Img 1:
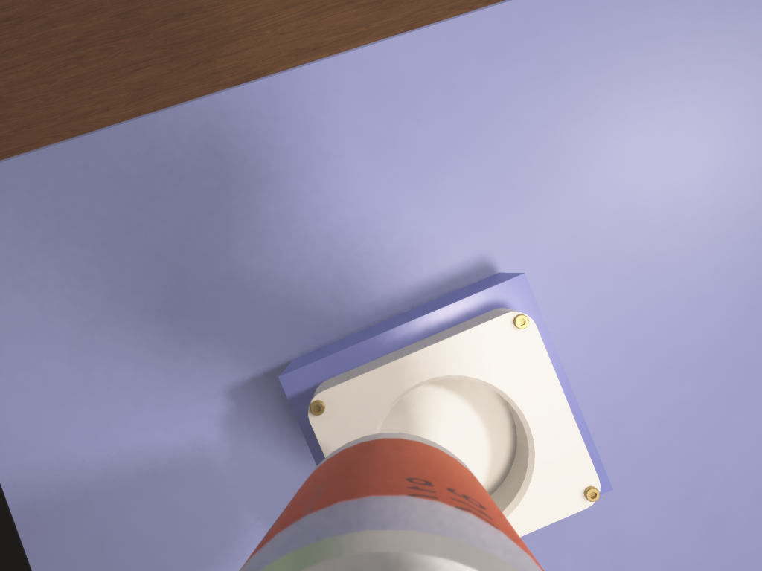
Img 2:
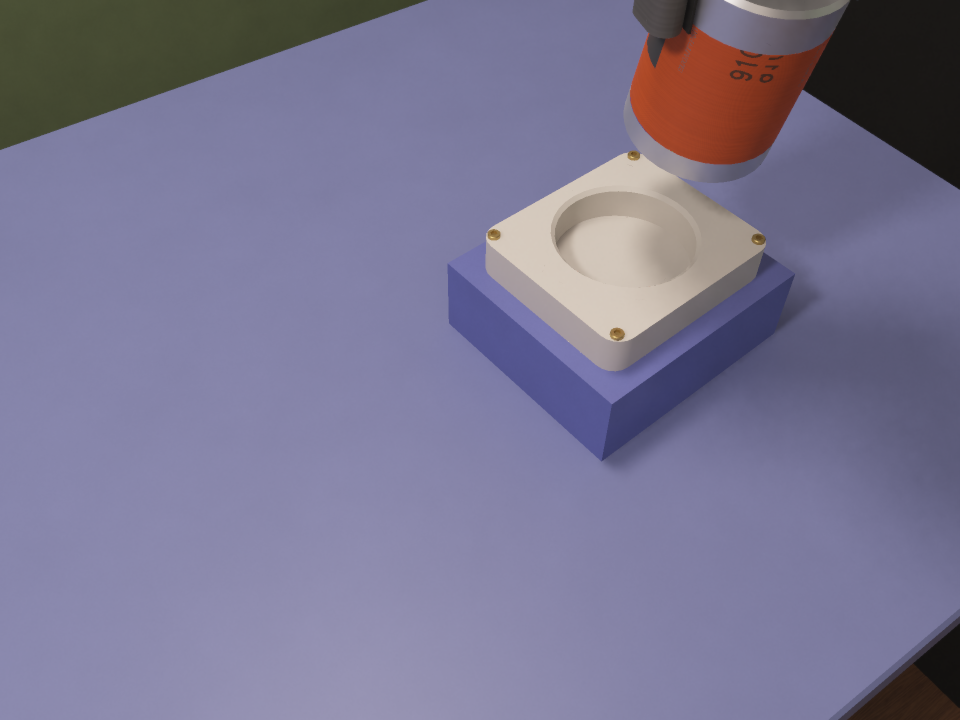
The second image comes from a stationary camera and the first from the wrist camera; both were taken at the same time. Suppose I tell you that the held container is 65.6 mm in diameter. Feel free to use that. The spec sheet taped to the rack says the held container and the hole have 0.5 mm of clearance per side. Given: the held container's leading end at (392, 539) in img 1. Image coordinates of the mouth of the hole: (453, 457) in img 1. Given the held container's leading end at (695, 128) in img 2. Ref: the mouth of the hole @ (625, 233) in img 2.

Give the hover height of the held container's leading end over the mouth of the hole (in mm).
51

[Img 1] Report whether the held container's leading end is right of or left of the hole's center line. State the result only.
left

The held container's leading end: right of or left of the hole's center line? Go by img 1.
left

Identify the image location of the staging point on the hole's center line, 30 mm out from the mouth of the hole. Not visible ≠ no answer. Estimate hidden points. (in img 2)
(634, 183)

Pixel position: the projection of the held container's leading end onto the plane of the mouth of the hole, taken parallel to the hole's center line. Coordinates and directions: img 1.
(386, 469)

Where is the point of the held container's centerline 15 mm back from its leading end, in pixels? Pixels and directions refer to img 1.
(392, 560)

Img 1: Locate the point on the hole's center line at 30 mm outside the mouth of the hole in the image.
(468, 491)

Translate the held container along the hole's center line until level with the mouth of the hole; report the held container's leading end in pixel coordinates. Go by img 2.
(676, 215)

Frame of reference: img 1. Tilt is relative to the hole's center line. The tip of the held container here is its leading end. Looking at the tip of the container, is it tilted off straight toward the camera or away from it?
Away

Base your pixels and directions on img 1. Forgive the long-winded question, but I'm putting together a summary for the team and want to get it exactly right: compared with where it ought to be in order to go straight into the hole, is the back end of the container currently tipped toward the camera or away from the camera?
Toward

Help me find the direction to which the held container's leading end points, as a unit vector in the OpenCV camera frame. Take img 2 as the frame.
[-0.12, 0.50, 0.86]

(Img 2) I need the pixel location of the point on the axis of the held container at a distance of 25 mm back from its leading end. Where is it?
(713, 85)

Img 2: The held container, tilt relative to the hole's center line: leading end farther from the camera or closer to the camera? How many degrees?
8° farther

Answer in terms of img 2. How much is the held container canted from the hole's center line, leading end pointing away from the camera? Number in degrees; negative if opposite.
8
